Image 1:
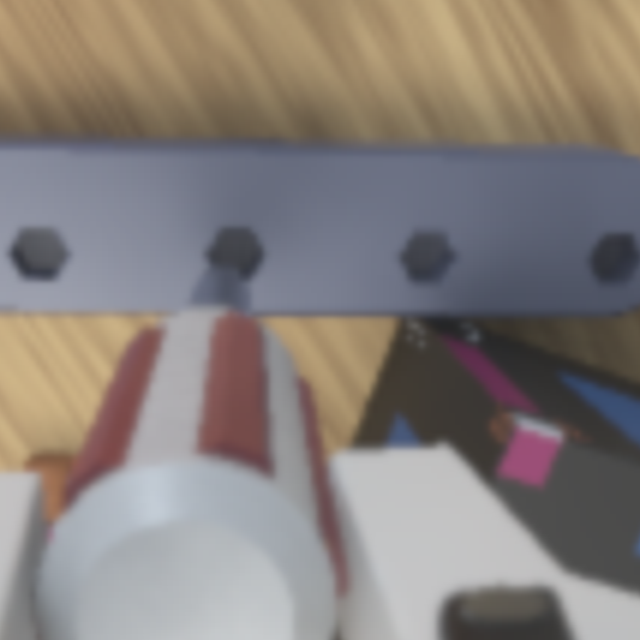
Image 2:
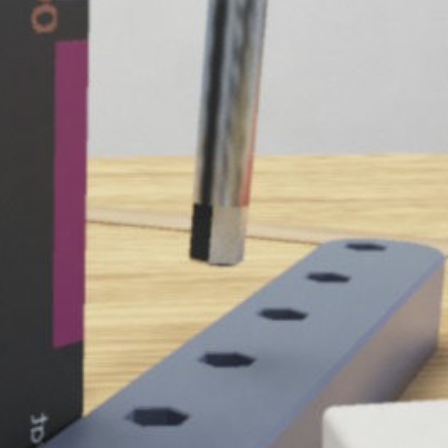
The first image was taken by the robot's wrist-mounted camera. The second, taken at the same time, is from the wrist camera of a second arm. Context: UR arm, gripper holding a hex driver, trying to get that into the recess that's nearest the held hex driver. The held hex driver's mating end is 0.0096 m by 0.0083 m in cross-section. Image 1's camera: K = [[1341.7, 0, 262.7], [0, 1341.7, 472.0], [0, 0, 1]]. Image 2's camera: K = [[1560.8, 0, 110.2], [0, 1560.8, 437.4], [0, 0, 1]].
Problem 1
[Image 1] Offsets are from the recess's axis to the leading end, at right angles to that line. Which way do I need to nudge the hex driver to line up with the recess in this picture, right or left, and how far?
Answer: Right, 3.2 mm
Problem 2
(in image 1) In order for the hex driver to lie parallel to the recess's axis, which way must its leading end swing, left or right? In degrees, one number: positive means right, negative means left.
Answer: -4
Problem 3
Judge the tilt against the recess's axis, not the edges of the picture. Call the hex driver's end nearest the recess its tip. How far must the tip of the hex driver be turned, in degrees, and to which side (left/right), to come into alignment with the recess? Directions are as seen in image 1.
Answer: 4 degrees, left
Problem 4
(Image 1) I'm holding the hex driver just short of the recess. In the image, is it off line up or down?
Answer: down
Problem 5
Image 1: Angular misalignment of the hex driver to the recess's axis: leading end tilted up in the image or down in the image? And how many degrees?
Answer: down, 1°
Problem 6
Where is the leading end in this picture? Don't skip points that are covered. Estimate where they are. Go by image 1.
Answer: (221, 292)
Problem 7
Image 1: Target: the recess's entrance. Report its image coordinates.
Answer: (235, 256)
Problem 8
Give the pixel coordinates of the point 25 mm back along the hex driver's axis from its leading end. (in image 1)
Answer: (218, 319)
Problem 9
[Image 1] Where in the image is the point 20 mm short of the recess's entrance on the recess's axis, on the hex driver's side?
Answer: (242, 275)
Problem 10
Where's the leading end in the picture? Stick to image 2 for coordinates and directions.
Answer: (215, 262)
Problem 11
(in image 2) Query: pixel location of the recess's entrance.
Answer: (226, 359)
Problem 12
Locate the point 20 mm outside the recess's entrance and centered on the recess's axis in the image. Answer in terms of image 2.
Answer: (231, 241)
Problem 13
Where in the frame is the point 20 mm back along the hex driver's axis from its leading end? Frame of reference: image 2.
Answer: (225, 141)
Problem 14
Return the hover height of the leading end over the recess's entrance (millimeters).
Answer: 15.5 mm
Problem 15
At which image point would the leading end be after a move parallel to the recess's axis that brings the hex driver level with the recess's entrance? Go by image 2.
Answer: (212, 352)
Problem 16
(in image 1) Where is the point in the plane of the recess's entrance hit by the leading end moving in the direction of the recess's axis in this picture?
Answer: (217, 276)
